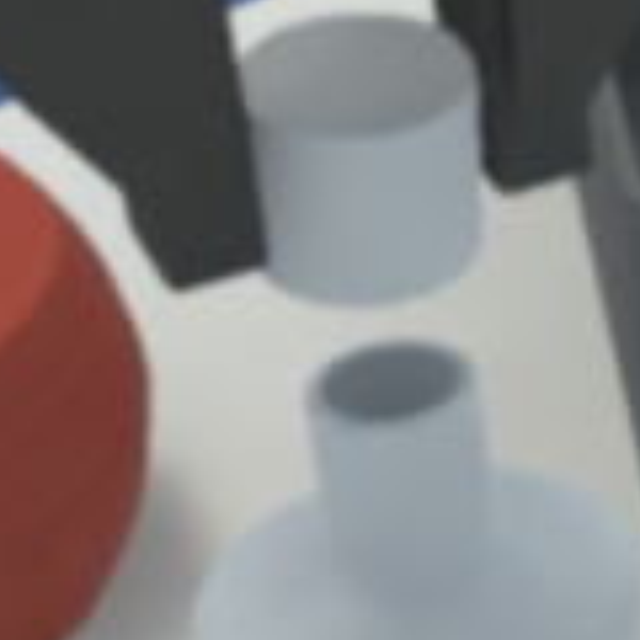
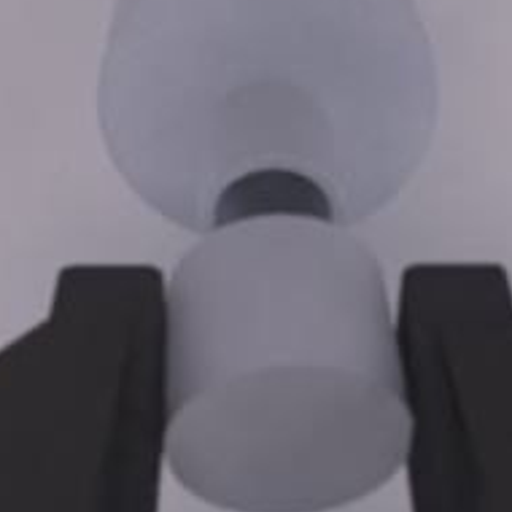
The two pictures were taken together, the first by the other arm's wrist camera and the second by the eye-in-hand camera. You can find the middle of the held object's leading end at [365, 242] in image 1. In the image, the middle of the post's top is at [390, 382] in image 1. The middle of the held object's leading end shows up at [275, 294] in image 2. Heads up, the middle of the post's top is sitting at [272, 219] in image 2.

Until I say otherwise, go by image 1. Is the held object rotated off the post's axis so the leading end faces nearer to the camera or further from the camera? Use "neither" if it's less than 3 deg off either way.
Further

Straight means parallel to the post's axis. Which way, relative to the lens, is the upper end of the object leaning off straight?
Toward the lens

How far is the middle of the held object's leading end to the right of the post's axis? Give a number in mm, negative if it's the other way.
-0.4

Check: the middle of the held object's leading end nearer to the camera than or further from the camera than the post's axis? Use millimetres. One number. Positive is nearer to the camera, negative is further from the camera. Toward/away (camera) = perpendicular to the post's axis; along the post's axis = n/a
-1.2

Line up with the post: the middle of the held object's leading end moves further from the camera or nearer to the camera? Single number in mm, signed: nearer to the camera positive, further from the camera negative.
1.2
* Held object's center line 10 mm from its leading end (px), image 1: [359, 152]
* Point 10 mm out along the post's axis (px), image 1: [377, 291]
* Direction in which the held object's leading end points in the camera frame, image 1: [-0.01, 0.82, 0.57]
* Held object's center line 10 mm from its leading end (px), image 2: [282, 371]
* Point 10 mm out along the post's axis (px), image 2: [275, 275]
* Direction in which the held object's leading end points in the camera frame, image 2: [-0.06, -0.66, 0.75]
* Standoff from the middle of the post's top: 14.7 mm
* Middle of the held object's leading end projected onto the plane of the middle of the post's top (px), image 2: [272, 209]
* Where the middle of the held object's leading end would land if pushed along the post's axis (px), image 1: [385, 376]
